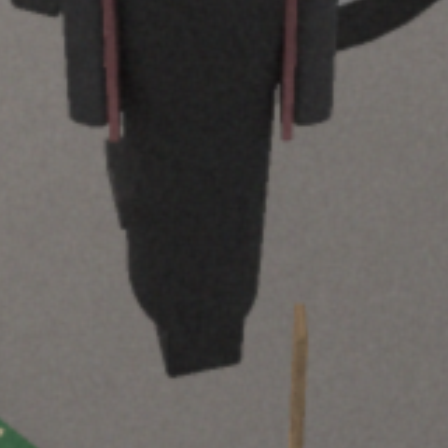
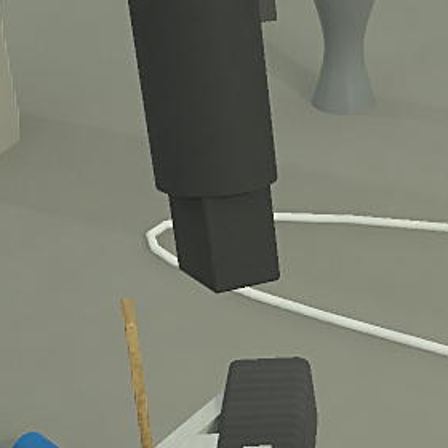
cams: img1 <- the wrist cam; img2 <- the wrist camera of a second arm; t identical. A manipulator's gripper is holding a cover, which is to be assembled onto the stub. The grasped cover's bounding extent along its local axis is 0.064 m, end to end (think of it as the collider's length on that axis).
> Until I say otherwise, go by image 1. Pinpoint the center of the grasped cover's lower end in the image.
(191, 320)
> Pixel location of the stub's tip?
(301, 320)
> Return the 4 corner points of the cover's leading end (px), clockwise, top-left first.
(142, 277), (214, 262), (242, 364), (167, 380)
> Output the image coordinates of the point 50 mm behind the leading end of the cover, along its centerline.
(199, 31)
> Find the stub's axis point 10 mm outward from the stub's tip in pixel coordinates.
(304, 253)
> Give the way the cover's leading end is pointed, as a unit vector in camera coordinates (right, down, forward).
[-0.01, 0.63, 0.78]
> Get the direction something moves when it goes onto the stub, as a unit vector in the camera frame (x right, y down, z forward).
[0.01, 0.82, 0.57]
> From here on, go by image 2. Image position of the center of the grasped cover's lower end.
(228, 275)
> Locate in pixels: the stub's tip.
(128, 310)
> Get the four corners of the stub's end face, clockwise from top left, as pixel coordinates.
(120, 297), (131, 296), (136, 323), (125, 324)
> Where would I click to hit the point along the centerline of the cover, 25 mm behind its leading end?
(199, 47)
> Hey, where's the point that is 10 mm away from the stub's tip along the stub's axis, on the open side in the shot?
(117, 231)
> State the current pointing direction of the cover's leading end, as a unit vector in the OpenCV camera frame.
[0.08, 0.92, 0.38]
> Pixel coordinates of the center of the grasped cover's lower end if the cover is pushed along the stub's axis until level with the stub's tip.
(229, 289)
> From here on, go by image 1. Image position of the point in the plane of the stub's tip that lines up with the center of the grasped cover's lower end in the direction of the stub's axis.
(192, 332)
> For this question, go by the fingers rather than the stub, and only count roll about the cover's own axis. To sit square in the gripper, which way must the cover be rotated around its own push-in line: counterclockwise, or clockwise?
It must be rotated clockwise, by 13 degrees.
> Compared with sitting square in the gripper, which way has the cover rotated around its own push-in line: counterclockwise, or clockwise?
It has rotated counterclockwise, by 13 degrees.
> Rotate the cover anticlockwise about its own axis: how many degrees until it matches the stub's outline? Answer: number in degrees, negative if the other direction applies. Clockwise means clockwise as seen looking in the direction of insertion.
-13
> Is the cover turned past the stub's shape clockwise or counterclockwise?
counterclockwise
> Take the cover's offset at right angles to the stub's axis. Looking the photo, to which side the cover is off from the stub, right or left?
Left
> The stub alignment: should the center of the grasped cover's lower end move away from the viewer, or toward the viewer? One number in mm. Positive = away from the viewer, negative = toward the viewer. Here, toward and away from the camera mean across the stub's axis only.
2.1
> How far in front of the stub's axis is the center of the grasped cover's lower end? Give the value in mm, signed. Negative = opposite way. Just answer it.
2.1
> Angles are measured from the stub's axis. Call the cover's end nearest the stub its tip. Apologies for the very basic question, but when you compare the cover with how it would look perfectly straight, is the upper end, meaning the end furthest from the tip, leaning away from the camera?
No
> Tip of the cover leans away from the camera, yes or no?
Yes
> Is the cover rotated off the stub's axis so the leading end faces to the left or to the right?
Left
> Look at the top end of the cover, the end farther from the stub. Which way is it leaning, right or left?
Right
